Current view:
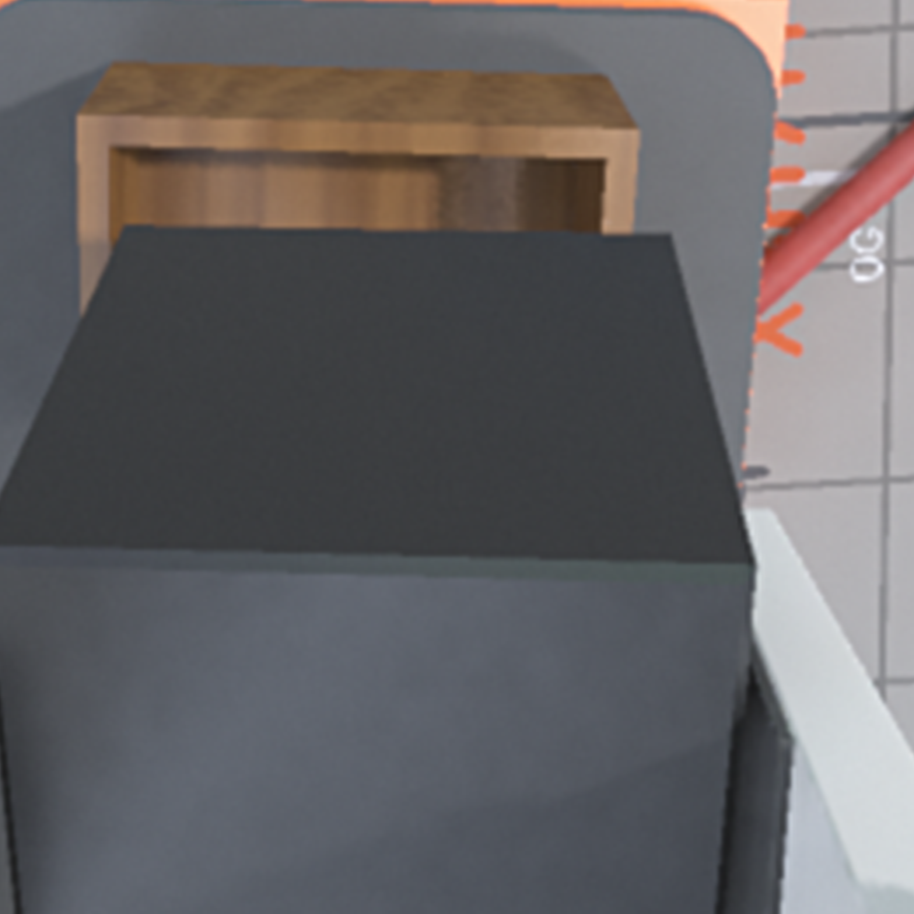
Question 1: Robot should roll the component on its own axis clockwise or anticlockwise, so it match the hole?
clockwise
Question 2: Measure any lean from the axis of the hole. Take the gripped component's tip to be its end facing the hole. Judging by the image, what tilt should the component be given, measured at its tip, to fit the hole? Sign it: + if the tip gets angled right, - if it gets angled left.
-3°
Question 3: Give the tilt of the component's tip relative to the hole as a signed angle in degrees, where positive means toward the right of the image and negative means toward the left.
+3°
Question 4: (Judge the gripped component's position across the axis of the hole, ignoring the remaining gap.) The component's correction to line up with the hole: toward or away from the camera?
Away
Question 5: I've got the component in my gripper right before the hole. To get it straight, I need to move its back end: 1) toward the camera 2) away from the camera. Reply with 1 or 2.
1
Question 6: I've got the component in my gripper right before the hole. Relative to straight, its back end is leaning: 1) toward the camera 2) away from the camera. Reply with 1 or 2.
2
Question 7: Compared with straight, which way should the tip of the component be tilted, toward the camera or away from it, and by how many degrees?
Away from the camera, 6°
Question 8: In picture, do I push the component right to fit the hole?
No
